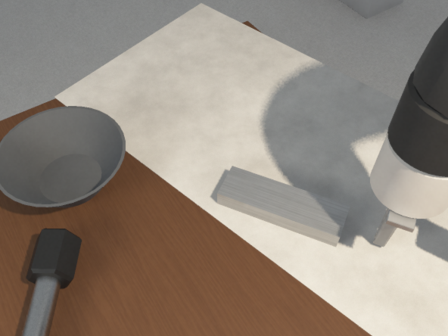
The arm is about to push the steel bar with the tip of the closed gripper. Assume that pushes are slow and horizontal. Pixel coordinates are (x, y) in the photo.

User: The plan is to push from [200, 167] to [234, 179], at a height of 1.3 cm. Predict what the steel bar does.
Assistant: It slides along with almost no turn.
